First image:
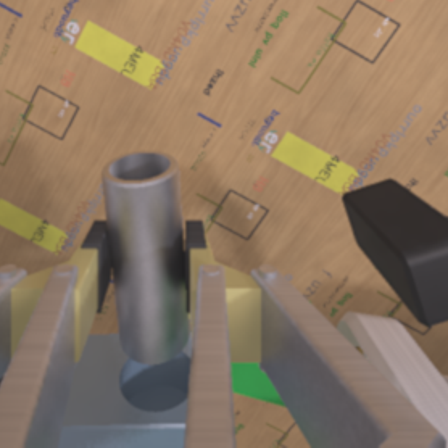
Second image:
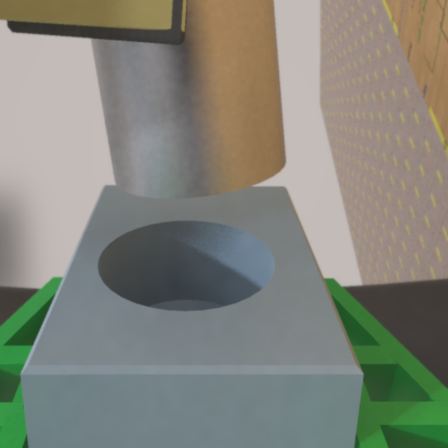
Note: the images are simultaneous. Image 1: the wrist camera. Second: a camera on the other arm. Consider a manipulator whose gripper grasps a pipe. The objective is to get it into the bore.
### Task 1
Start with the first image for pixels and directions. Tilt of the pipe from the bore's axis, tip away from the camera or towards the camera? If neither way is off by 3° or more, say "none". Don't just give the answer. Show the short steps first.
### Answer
If it were straight, the pipe would be seen about 52° from end-on
It's seen about 45° from end-on
Its rear end leans 52 - 45 = 7° towards the camera, so its tip points away from the camera
=> away

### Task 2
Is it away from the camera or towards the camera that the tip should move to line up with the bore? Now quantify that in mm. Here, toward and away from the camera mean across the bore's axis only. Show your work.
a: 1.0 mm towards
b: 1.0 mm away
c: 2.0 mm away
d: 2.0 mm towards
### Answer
The first image: tip at [155, 330], bore at [157, 375]
The second image: tip at [200, 166], bore at [186, 258]
Let g be the gap along the axis, d the offset away from the first image's camera, and s the offset to the right in the first image
s ≈ -0.6 mm
In the first image it looks 12.8 mm out along the axis: 0.74 g + 0.67 d = 12.8
In the second image it looks 2.0 mm across the axis (right is positive): 1.0 d + 0.06 s = 2.0
Solving: g = 15.5 mm, d = 2.0 mm
=> d

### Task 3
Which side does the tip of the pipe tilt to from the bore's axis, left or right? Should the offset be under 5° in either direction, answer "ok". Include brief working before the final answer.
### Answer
Tip at [155, 330]
50 mm back along its center line: [143, 207]
If it were straight, that would be at [151, 198]
The difference has a component of 7.8 px left
At about 2.85 px/mm, that's 7.8 / 2.85 = 2.7 mm
Its rear end leans asin(2.7 / 50) = 3° that way, so its tip points right
=> ok

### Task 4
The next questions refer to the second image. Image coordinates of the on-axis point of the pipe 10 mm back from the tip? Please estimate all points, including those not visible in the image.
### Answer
[192, 102]

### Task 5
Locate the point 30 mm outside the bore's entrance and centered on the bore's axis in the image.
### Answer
[187, 72]

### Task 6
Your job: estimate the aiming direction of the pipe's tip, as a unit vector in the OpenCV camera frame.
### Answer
[0.11, 0.96, 0.27]

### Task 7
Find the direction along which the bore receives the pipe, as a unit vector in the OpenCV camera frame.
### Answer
[-0.02, 0.95, 0.31]

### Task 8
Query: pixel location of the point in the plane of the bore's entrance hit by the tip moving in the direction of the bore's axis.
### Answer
[199, 256]

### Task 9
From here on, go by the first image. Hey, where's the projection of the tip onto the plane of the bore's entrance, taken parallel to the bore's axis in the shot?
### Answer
[156, 370]

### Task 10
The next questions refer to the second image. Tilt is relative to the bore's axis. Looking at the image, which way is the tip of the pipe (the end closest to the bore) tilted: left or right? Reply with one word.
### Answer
right

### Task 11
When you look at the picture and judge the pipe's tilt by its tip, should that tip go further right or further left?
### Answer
The tip should go further left.

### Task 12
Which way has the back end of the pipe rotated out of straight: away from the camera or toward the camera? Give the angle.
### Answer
Away from the camera, 3°

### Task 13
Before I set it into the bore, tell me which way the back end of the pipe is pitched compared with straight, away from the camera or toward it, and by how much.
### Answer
Away from the camera by 3°
